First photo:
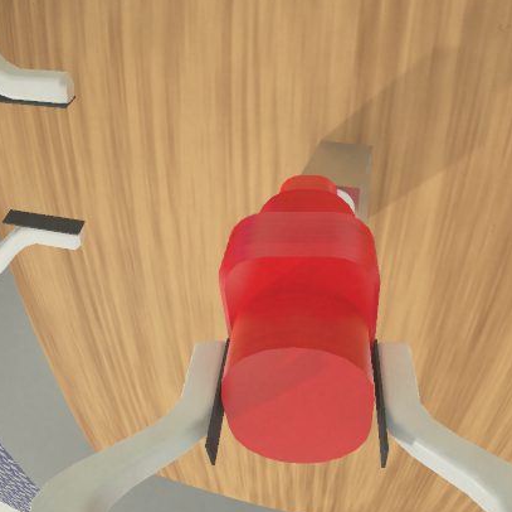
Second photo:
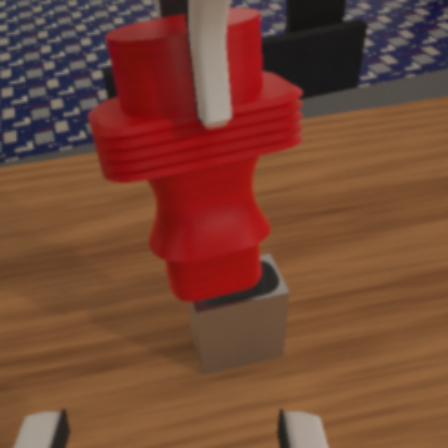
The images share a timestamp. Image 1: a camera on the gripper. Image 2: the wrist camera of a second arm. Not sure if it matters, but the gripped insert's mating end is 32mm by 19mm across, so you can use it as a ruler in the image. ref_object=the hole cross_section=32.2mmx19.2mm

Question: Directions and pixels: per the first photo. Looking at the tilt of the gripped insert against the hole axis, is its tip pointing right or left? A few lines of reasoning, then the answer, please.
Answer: Tip at [309, 216]
50 mm back along its center line: [303, 317]
If it were straight, that would be at [264, 314]
The difference has a component of 36.8 px right
At about 3.98 px/mm, that's 36.8 / 3.98 = 9.2 mm
Its rear end leans asin(9.2 / 50) = 11° that way, so its tip points left
Final answer: left
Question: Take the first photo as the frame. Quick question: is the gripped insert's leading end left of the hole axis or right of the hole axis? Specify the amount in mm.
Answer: left, 7.2 mm
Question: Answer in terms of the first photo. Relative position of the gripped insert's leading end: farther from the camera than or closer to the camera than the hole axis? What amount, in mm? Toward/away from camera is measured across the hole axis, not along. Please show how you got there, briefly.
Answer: The first photo: tip at [309, 216], hole at [326, 228]
The second photo: tip at [214, 281], hole at [234, 281]
Let g be the gap along the axis, d the offset away from the first photo's camera, and s the offset to the right in the first photo
s ≈ -7.2 mm
In the first photo it looks -1.6 mm out along the axis: 0.55 g + 0.83 d + 0.03 s = -1.6
In the second photo it looks 0.4 mm out along the axis: 0.7 g - 0.05 d + 0.71 s = 0.4
Solving: g = 7.4 mm, d = -6.6 mm
Final answer: closer, 6.6 mm
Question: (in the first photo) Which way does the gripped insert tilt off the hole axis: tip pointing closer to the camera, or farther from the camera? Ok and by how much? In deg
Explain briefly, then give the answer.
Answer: If it were straight, the gripped insert would be seen about 33° from end-on
It's seen about 30° from end-on
Its rear end leans 33 - 30 = 3° closer to the camera, so its tip points farther from the camera
Final answer: farther, 3°
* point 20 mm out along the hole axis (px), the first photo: [314, 260]
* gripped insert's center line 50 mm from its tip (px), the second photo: [197, 140]
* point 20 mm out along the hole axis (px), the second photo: [233, 240]
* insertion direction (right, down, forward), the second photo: [0.07, 0.65, 0.76]
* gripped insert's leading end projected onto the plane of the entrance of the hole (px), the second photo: [215, 295]
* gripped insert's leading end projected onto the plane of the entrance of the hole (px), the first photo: [313, 205]
